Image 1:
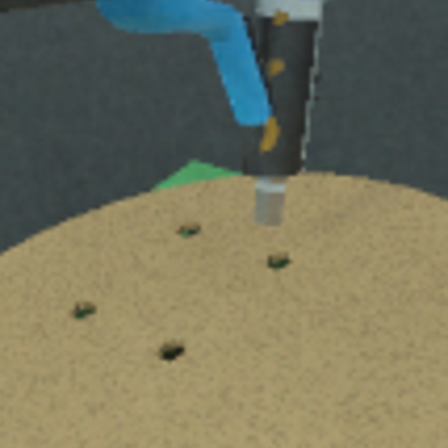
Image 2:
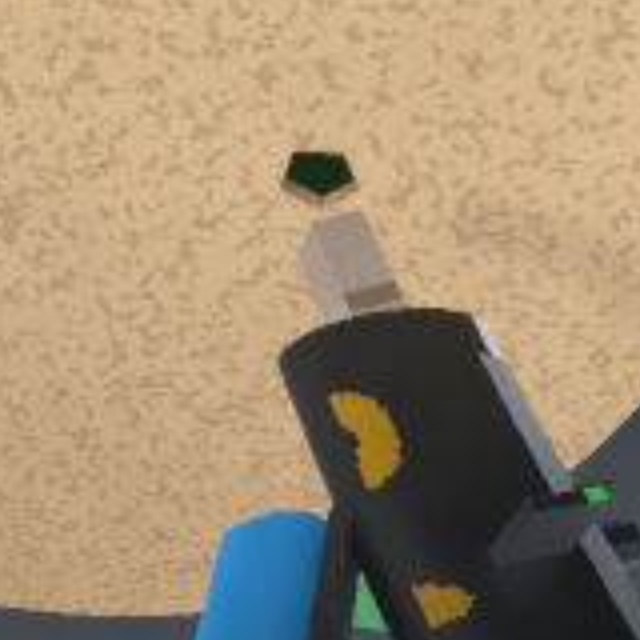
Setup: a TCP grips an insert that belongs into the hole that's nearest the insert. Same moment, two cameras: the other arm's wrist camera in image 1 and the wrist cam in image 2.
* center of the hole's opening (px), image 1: [278, 261]
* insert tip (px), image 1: [267, 221]
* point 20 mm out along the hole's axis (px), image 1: [261, 178]
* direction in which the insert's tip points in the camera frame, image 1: [-0.10, 0.87, 0.48]
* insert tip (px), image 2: [336, 237]
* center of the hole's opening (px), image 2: [319, 179]
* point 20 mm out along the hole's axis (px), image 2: [306, 365]
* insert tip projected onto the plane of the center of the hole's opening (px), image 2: [340, 163]
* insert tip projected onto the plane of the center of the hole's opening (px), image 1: [274, 256]

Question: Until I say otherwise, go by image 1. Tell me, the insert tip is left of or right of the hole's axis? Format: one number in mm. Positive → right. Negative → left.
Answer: -0.6

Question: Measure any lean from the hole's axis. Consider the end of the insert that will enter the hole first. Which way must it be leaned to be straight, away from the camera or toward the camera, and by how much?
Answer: Away from the camera, 14°

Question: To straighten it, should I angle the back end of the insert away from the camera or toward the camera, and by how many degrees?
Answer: Toward the camera, 14 degrees

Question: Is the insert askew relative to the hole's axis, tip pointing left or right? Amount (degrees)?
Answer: left, 17 deg

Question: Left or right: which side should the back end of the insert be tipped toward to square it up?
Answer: Left

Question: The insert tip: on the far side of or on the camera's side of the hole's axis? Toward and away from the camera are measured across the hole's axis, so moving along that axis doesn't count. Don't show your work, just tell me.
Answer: far side

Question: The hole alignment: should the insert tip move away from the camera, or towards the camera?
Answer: towards

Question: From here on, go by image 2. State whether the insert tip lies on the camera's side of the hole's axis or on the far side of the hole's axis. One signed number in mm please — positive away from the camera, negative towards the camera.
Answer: -1.8

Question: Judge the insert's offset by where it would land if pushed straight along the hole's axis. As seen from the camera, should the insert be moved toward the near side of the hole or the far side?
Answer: far
